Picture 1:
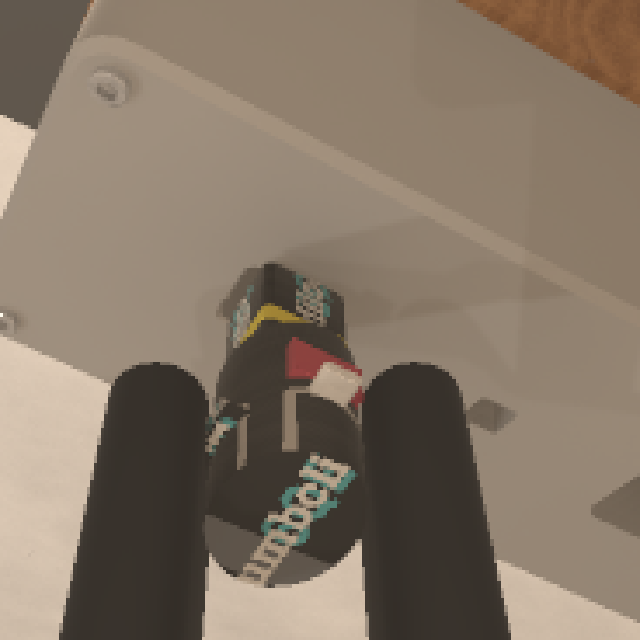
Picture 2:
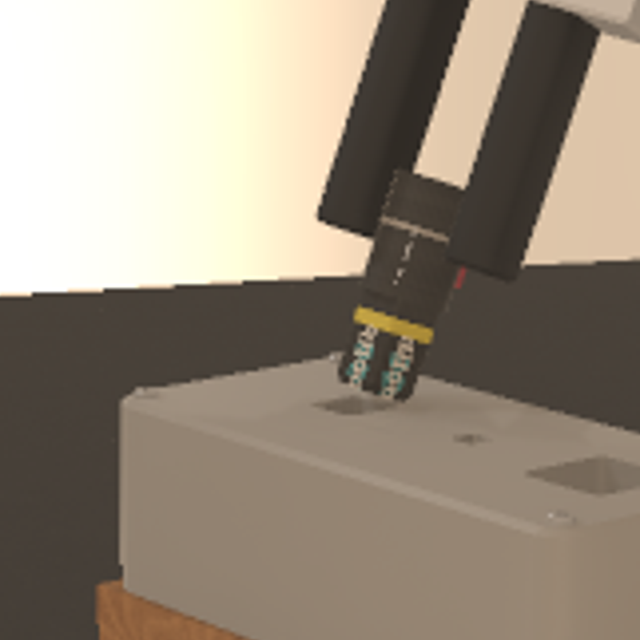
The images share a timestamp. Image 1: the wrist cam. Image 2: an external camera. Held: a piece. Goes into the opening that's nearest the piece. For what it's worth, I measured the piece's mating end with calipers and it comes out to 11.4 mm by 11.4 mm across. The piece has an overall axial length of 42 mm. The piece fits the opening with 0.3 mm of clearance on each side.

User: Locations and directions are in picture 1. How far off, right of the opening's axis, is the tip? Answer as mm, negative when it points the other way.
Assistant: 1.3
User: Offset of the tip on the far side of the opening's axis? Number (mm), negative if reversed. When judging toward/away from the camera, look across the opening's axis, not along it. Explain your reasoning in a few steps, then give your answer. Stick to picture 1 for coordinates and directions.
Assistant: Picture 1: tip at x=285, y=305, opening at x=273, y=311
Picture 2: tip at x=371, y=392, opening at x=353, y=405
Let g be the gap along the axis, d the offset away from picture 1's camera, and s the offset to the right in picture 1
s ≈ 1.3 mm
In picture 1 it looks -1.1 mm out along the axis: 0.76 g + 0.65 d = -1.1
In picture 2 it looks 2.5 mm out along the axis: 0.97 g - 0.19 d - 0.13 s = 2.5
Solving: g = 2.0 mm, d = -4.0 mm
Final answer: -4.0
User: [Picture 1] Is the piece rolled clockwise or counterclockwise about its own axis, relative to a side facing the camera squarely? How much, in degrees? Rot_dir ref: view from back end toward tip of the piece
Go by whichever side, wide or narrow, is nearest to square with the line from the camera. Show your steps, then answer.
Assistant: Across its tip, its midline runs from x=252, y=290 to x=317, y=321
Square to the camera, that would run from x=247, y=305 to x=322, y=305
So it's rolled about 29° clockwise
Final answer: Clockwise, 29°
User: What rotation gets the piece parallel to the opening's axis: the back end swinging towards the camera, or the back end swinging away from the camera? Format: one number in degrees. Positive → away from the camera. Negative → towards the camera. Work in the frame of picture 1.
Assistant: 19
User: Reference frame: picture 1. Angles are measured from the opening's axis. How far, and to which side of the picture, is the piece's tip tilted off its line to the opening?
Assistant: 8° to the left
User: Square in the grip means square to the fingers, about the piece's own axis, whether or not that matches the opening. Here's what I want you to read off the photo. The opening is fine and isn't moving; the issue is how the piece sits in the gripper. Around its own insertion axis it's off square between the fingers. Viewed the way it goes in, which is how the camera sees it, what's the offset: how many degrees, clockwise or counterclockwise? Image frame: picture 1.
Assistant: 29 degrees clockwise
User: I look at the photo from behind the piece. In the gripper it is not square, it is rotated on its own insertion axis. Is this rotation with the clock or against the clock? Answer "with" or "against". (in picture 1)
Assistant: with
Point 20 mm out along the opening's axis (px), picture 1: x=238, y=432
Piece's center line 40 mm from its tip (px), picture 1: x=285, y=509
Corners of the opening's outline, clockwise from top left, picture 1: x=251, y=265, x=333, y=306, x=293, y=353, x=215, y=316
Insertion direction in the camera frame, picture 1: [0.20, -0.79, 0.58]
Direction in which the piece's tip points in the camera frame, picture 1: [0.00, -0.60, 0.80]
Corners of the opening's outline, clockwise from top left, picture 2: x=309, y=404, x=357, y=395, x=398, y=406, x=349, y=415
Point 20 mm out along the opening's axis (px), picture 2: x=355, y=302
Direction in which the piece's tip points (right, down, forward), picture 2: [-0.30, 0.94, 0.14]
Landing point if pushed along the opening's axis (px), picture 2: x=371, y=402
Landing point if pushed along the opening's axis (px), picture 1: x=288, y=294
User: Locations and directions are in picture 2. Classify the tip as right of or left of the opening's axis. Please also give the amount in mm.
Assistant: Right, 3.3 mm
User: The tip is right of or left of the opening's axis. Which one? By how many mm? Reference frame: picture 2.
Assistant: Right, 3.3 mm
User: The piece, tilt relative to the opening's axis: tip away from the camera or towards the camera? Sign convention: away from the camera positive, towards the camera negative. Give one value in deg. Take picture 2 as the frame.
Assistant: -12
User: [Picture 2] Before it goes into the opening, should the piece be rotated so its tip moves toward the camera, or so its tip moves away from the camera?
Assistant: It should be rotated so its tip moves away from the camera.
